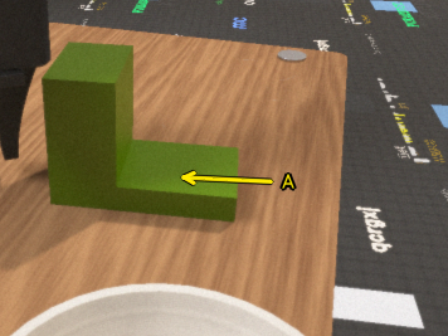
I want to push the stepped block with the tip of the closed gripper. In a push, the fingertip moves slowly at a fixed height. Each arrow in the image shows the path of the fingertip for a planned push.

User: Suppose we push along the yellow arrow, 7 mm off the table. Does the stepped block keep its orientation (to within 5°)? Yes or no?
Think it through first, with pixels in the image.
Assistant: The push goes from (271, 181) to (183, 177).
In the image, it goes mostly left.
The center of mass is at (115, 138). Projected to the push's height, it's at (115, 172).
The push's line passes through the center of mass.
Pushing left, through the center of mass, slides it with almost no turn.
Answer: Yes
